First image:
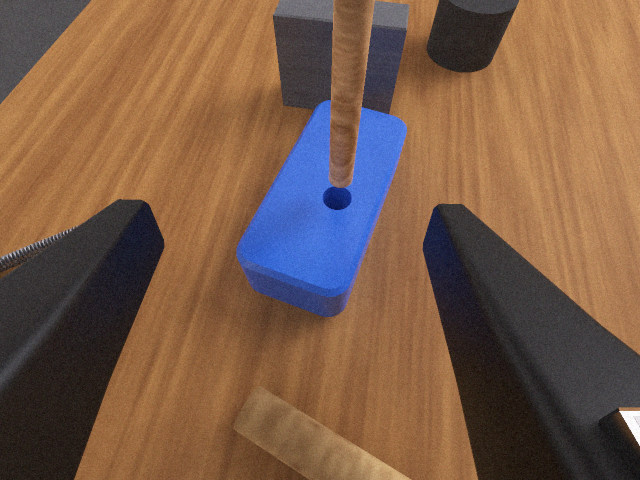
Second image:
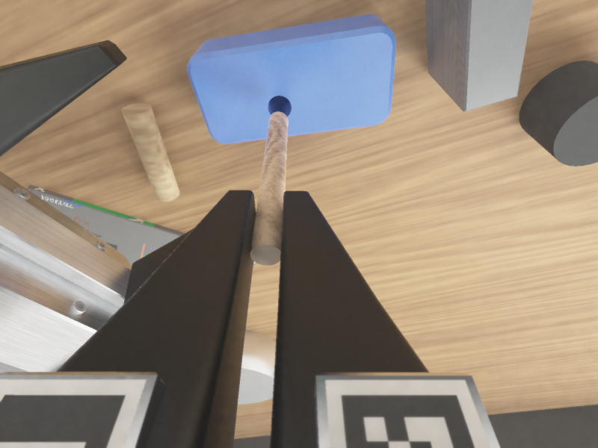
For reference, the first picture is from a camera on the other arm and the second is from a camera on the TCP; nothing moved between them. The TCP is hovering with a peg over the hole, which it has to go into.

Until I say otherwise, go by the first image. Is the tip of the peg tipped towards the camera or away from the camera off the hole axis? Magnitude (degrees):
0°

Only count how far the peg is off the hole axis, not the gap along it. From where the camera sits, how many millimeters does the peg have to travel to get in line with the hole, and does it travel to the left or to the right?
1 mm, to the left

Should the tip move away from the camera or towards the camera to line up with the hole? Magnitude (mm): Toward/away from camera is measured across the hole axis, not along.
0 mm
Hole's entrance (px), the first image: (337, 197)
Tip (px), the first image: (340, 178)
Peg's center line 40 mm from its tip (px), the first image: (350, 46)
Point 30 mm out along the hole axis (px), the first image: (342, 125)
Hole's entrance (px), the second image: (279, 107)
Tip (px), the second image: (278, 120)
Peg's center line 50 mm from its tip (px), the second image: (270, 206)
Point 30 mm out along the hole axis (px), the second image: (276, 145)
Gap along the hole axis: 10 mm
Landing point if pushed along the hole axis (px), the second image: (279, 109)
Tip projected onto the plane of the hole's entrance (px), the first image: (339, 198)
